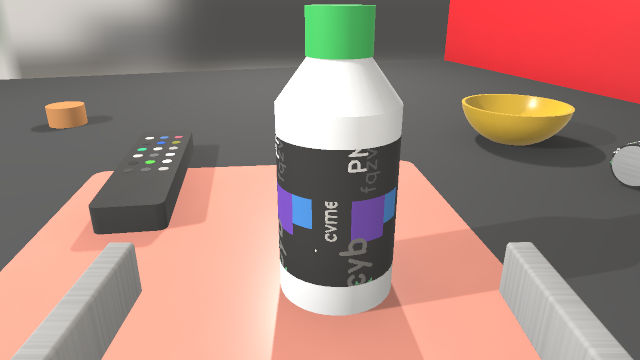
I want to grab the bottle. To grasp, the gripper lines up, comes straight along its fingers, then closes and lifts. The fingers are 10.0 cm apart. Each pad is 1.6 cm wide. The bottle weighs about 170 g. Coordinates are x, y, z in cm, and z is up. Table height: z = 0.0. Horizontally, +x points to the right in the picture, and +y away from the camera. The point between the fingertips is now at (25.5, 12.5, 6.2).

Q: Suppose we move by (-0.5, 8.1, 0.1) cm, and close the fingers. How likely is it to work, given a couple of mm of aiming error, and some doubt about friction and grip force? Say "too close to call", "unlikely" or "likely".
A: likely

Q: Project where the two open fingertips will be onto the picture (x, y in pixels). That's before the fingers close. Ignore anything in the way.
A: (194, 163) and (422, 163)

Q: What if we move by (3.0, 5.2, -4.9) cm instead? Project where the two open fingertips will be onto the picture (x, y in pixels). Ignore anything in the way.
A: (273, 300) and (511, 300)

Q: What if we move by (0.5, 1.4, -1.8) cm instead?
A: (177, 293) and (492, 292)

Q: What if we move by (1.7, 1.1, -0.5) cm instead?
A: (211, 261) and (542, 260)
